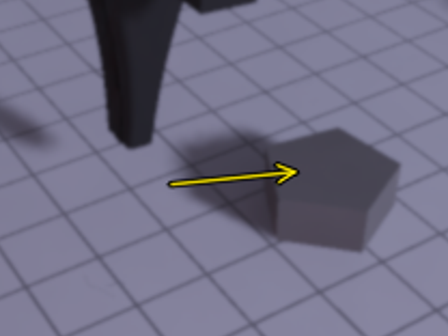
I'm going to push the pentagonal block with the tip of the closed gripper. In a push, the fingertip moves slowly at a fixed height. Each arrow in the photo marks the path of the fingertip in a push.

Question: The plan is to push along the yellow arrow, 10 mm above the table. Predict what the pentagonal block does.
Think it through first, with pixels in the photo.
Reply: The push goes from (170, 184) to (294, 171).
In the photo, it goes mostly right.
The center of mass is at (328, 189).
The push's line passes above the center of mass.
Pushing right, above the center of mass, turns it clockwise.
Answer: It slides, and turns clockwise by about 15° (seen from above).
